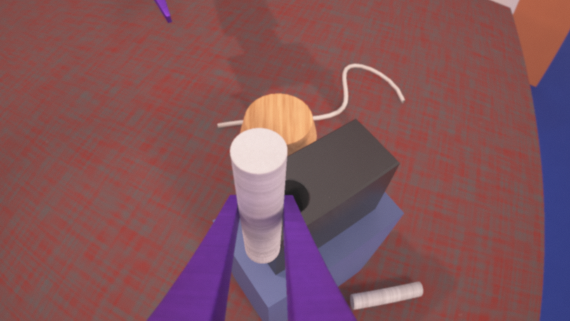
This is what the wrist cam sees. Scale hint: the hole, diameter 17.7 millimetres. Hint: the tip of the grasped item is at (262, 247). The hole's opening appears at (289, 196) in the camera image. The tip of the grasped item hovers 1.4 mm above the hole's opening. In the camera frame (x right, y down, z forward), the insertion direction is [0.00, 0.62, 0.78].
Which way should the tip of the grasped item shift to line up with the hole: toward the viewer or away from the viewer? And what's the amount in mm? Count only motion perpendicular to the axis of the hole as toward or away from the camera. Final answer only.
24.9 mm away

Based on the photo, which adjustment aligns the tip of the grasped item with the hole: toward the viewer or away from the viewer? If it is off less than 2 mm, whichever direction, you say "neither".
away

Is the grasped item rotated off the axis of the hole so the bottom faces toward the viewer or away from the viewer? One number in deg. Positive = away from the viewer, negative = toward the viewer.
-1.5
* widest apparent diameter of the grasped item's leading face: 35 px
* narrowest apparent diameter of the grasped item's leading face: 32 px
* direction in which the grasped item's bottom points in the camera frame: [-0.01, 0.64, 0.76]
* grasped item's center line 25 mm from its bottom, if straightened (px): (260, 223)
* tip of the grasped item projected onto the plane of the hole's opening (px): (262, 248)
